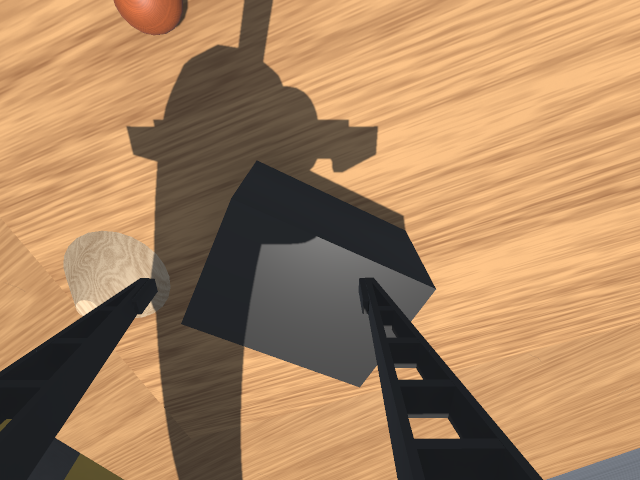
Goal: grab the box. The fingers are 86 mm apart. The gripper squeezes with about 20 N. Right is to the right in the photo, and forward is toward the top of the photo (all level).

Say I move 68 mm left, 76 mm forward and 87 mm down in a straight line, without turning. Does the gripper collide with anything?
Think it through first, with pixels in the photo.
Path of the gripper's tip: (257, 284) to (148, 81)
Height above the table: 114 mm to 27 mm
Nothing is in the way.
Answer: No.
